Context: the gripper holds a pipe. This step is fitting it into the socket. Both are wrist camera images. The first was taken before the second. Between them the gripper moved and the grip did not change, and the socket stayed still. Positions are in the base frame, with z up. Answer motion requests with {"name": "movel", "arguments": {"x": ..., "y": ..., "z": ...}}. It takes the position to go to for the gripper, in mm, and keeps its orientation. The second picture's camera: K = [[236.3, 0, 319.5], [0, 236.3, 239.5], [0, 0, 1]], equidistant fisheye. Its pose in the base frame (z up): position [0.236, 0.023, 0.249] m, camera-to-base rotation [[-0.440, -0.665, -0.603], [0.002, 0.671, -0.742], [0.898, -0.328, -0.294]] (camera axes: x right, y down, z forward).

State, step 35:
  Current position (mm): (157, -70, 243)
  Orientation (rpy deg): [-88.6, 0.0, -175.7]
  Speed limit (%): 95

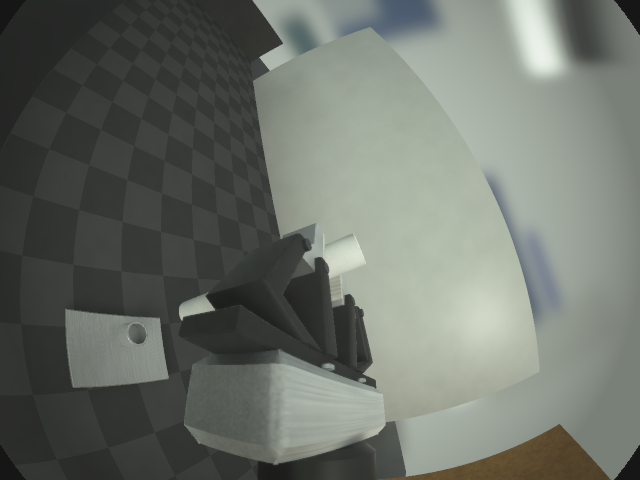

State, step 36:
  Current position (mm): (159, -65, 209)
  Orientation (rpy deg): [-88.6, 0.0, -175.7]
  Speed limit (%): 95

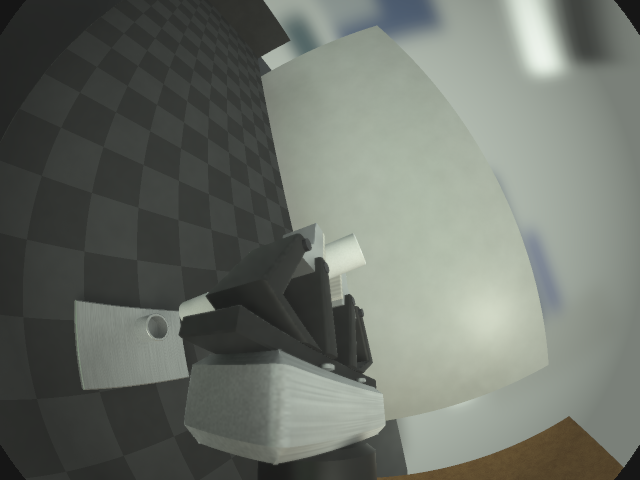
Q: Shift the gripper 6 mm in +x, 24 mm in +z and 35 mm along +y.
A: {"name": "movel", "arguments": {"x": 165, "y": -30, "z": 233}}
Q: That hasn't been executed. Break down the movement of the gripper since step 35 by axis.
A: (2, 5, -34)
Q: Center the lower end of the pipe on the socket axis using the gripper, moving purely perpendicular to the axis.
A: {"name": "movel", "arguments": {"x": 152, "y": -65, "z": 209}}
